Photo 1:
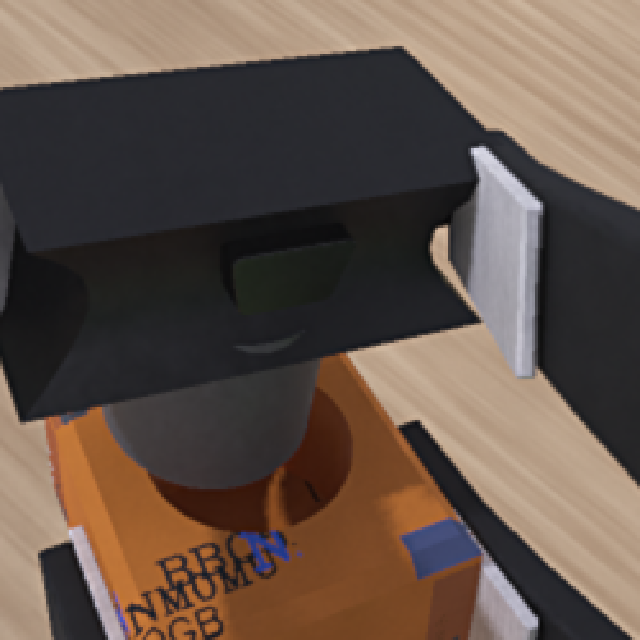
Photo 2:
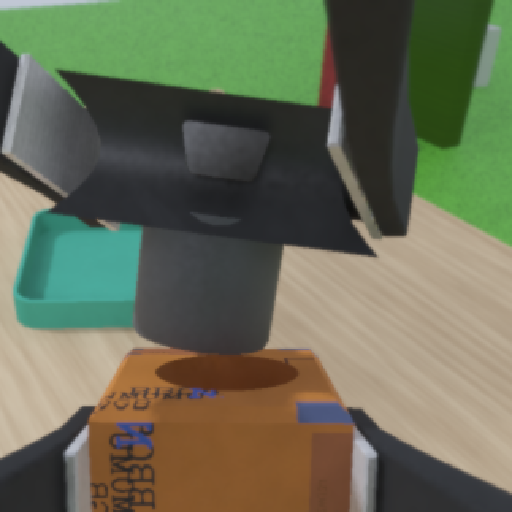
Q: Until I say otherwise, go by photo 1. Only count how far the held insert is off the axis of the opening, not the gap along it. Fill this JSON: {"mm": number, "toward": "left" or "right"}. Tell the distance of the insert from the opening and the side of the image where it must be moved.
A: {"mm": 5.4, "toward": "right"}

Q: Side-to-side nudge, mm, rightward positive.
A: 5.4 mm

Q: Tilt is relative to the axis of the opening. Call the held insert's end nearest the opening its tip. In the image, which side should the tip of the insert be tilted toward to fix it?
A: Right
